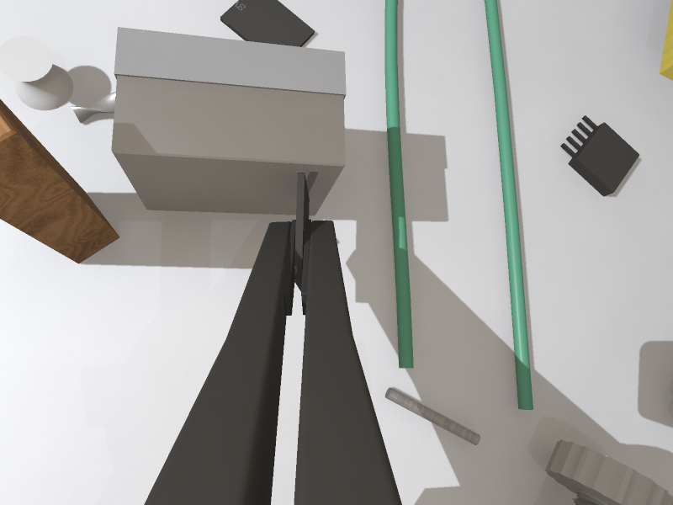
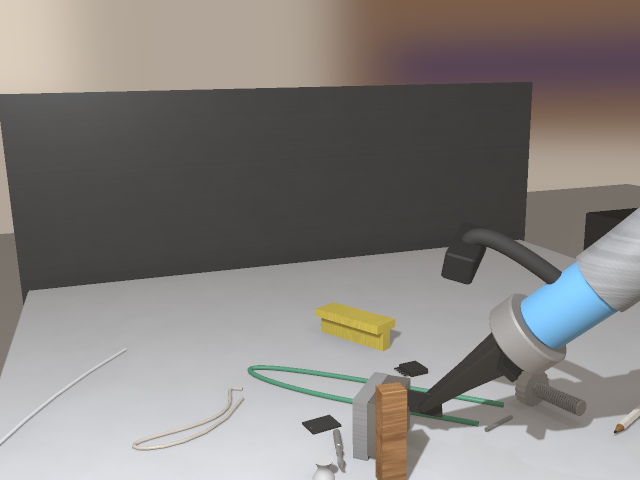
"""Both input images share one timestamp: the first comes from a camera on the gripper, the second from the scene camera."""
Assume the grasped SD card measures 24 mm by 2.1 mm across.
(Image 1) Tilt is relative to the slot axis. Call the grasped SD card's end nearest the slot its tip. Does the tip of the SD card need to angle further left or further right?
Further left
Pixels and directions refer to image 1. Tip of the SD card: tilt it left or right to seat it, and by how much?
Left by 2°
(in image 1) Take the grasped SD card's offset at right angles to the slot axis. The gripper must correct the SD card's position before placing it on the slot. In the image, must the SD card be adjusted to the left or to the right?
To the right
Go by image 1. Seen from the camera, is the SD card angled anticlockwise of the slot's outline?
Yes
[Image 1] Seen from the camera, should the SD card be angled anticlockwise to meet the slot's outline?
No
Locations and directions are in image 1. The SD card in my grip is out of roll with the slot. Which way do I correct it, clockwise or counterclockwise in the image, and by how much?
Clockwise, by 12°.
